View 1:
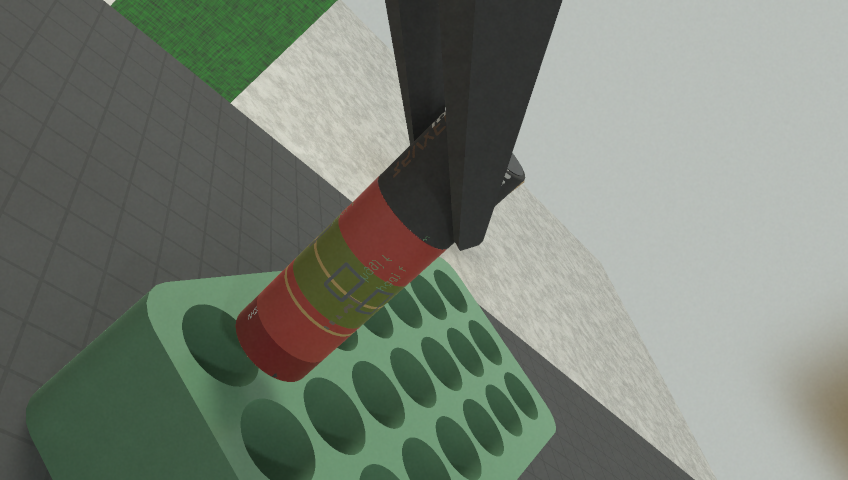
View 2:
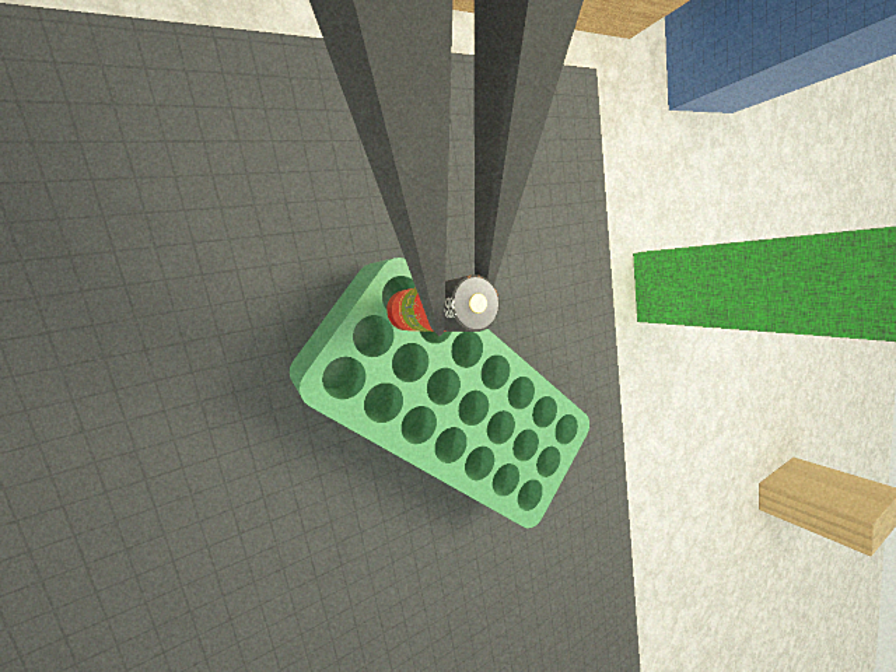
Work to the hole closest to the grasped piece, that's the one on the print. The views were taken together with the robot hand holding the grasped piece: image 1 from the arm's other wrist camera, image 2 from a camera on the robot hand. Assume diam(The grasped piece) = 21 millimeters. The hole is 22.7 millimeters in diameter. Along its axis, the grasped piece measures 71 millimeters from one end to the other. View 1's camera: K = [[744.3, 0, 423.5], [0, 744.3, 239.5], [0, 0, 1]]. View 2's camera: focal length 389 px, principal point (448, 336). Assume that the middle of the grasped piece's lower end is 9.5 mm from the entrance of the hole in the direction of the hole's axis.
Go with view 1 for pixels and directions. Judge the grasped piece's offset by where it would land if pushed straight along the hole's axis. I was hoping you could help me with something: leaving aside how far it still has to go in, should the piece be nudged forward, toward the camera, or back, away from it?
forward
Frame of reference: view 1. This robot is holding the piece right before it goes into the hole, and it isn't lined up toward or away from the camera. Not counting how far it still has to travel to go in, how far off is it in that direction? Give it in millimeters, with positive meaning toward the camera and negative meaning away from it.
-1.3 mm
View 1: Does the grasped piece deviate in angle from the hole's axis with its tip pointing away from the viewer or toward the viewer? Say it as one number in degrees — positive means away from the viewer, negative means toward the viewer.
2
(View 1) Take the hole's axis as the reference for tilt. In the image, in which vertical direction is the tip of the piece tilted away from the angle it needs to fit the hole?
Down
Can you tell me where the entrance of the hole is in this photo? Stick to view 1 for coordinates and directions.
(222, 344)
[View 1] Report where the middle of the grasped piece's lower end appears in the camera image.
(272, 344)
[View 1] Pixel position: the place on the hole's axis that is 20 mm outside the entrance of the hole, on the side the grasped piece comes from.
(281, 296)
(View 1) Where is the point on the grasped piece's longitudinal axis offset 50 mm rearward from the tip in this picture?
(421, 204)
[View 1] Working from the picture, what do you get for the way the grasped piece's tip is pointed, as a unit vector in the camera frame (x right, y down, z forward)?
[-0.69, 0.63, 0.34]
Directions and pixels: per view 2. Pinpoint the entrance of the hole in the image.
(401, 296)
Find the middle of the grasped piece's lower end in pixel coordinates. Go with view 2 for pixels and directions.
(405, 310)
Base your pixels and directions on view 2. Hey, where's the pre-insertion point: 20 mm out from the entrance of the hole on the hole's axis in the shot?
(416, 296)
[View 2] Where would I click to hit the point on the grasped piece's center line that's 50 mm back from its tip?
(450, 306)
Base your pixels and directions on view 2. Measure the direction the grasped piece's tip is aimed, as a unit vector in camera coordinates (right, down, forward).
[-0.47, -0.02, 0.88]
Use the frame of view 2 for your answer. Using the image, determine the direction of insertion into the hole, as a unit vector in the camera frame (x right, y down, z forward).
[-0.47, -0.10, 0.88]
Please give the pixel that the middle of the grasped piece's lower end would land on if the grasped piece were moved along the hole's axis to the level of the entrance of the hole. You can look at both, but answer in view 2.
(399, 309)
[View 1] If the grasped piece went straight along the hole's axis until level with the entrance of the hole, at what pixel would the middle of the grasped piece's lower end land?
(244, 366)
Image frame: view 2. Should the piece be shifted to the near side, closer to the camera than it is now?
No
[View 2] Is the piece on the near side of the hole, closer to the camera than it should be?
Yes
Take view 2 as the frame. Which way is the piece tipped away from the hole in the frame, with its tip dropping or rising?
dropping
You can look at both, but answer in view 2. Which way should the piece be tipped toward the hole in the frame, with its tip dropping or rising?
rising
